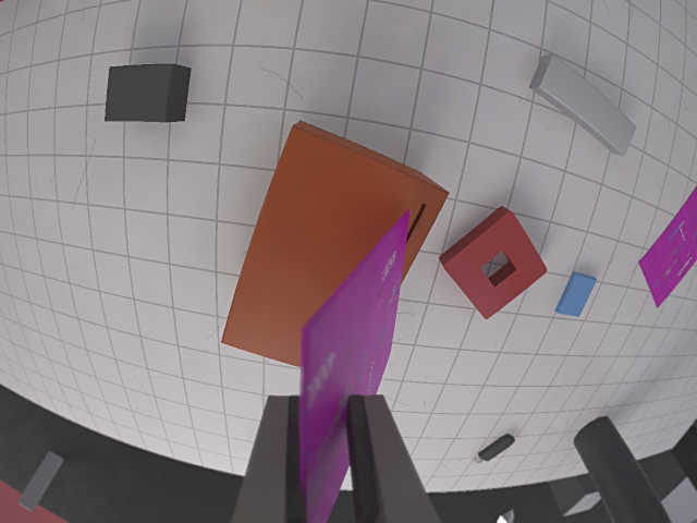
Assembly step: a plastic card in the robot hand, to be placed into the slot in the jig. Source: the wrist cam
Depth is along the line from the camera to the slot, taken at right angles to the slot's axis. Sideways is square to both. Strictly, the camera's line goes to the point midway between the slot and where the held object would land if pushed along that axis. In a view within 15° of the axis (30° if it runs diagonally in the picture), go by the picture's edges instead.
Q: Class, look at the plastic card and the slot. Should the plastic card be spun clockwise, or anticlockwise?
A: clockwise

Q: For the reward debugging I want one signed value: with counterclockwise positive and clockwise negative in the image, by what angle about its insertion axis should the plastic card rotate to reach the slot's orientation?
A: -20°

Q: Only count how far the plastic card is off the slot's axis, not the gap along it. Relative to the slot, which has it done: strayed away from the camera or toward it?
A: away

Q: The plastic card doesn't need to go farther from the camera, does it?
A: No, it doesn't.

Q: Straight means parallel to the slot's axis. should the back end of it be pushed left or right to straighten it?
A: right

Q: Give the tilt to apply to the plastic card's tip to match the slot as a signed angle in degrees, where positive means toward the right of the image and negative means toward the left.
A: -15°

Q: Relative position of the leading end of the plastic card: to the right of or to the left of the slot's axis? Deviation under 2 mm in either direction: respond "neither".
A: neither

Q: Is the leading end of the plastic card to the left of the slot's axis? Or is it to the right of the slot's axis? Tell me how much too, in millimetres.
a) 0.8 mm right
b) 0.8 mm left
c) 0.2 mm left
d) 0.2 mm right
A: a

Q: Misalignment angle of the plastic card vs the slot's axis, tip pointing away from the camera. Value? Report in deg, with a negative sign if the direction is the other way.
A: 16

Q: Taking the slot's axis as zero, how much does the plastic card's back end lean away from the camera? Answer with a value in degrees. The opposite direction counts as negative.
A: -16
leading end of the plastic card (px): (399, 286)
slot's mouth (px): (390, 271)
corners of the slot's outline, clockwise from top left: (422, 206), (425, 208), (362, 327), (359, 326)
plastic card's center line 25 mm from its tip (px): (386, 316)
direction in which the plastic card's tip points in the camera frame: [0.28, -0.27, 0.92]
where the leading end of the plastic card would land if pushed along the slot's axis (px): (395, 277)
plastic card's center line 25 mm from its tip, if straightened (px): (416, 329)
